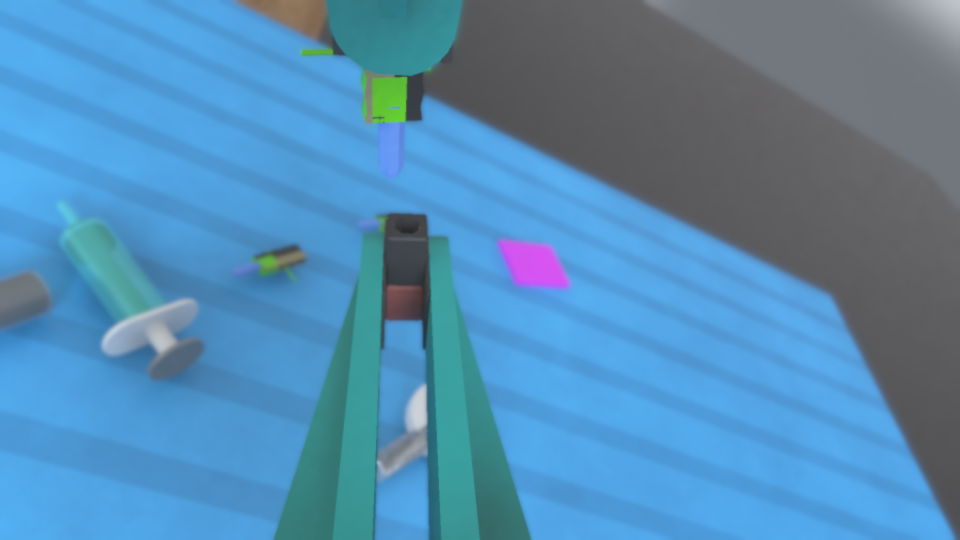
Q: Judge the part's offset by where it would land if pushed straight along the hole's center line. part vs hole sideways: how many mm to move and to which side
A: 3 mm, right
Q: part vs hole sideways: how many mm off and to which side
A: 3 mm, left
